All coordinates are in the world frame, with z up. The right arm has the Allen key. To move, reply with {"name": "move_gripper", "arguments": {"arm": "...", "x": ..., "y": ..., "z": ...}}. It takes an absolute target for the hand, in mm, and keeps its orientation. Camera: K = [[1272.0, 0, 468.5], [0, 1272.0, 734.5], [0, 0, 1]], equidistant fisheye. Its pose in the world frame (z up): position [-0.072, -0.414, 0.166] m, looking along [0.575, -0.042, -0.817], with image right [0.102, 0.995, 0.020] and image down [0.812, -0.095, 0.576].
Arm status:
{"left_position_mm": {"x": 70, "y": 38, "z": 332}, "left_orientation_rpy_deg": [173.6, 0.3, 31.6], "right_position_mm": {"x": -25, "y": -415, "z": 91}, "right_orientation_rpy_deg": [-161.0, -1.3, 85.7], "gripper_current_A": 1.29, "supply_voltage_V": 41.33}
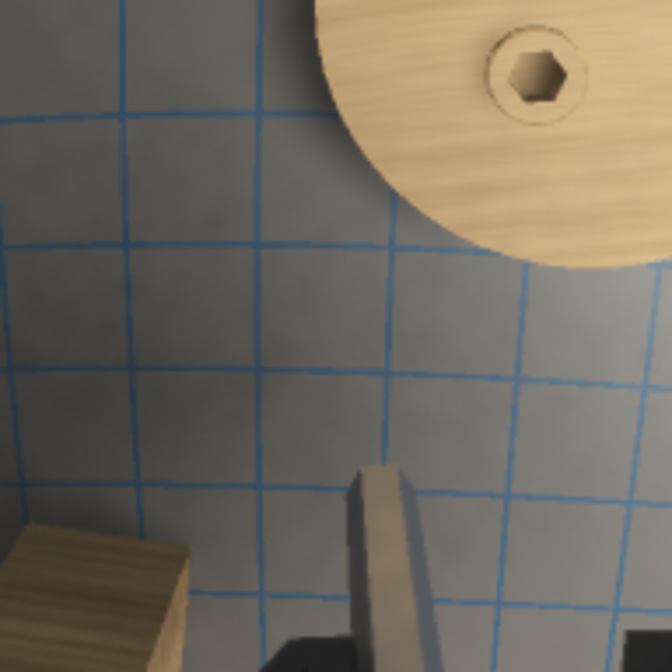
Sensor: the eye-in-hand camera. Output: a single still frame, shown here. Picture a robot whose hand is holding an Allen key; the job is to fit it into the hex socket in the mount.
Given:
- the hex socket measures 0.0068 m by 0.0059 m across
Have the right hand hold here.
{"name": "move_gripper", "arguments": {"arm": "right", "x": -25, "y": -415, "z": 91}}

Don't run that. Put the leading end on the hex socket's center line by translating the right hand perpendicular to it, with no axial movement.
{"name": "move_gripper", "arguments": {"arm": "right", "x": -56, "y": -395, "z": 91}}
